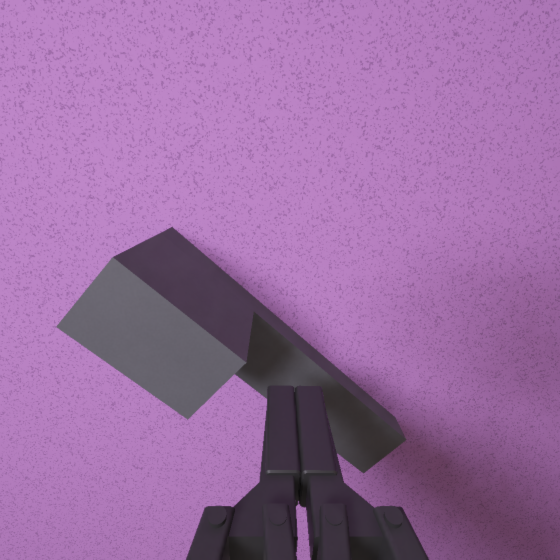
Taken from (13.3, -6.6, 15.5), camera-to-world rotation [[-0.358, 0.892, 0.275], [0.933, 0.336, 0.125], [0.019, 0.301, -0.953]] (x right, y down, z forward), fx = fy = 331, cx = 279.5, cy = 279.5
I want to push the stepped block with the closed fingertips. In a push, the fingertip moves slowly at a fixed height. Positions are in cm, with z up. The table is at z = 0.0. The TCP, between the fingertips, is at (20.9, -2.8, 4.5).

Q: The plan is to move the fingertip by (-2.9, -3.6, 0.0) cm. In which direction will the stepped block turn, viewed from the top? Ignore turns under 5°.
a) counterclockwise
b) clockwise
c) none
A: a

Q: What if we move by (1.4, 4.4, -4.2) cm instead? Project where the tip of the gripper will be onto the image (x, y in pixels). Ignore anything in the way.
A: (354, 395)

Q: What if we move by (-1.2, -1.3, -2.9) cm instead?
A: (274, 332)

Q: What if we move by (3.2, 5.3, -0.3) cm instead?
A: (376, 487)

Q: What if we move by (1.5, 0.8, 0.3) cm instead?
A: (299, 440)

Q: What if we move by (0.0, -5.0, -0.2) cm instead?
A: (170, 359)

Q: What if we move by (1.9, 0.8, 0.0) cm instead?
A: (294, 443)
